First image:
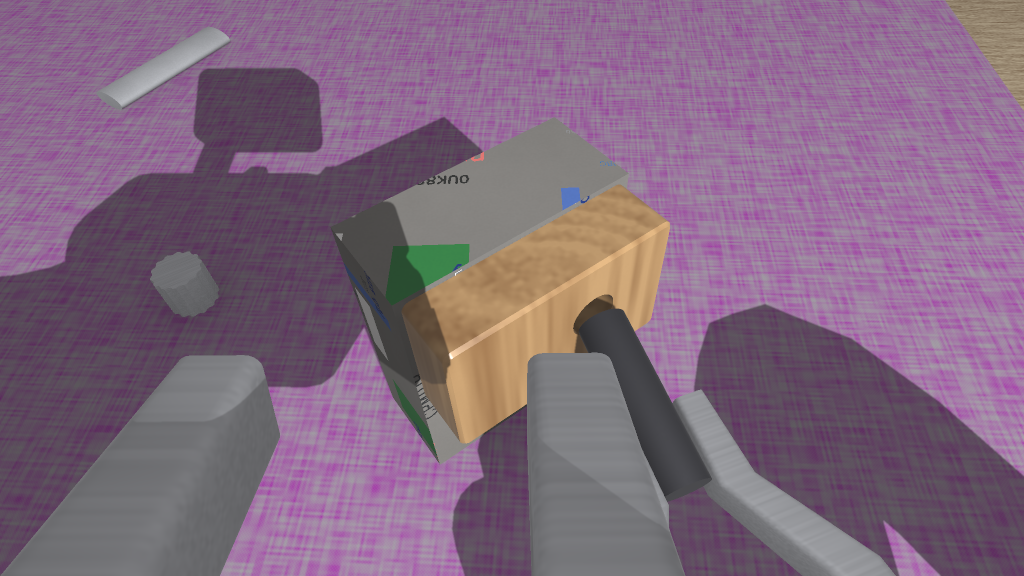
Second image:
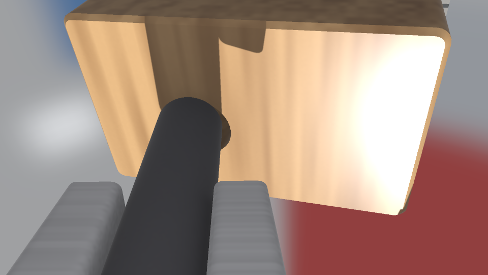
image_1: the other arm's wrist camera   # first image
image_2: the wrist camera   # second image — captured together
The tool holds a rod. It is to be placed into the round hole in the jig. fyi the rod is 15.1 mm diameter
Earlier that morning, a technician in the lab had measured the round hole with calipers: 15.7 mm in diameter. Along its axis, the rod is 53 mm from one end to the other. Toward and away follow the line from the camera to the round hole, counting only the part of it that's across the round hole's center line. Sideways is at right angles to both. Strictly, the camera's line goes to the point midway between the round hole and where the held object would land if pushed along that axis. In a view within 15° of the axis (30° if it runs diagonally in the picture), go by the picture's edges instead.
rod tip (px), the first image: (601,322)
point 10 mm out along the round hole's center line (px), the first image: (615,336)
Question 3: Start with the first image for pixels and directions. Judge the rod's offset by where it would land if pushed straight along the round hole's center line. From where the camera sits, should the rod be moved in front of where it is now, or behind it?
in front
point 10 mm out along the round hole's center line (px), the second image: (184,154)
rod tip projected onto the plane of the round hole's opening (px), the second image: (193,119)
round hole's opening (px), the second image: (199,127)
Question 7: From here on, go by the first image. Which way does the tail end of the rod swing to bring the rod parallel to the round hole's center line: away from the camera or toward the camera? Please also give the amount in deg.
0.0°
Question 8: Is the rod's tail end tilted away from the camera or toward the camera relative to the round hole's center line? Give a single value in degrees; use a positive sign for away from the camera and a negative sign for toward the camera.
0.0
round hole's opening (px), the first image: (593,314)
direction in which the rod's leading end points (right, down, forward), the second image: [0.00, -0.51, 0.86]
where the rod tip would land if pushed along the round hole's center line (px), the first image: (595,317)
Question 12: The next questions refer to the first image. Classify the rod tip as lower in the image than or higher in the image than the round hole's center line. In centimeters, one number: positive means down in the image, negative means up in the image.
0.00
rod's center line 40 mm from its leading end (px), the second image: (161,257)
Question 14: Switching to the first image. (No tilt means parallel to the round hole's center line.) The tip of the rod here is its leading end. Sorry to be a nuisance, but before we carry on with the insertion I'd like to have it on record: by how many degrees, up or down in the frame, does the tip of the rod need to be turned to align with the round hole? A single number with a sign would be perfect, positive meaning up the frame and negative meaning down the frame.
-17.8°
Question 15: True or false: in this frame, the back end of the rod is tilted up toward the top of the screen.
False
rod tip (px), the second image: (189,126)
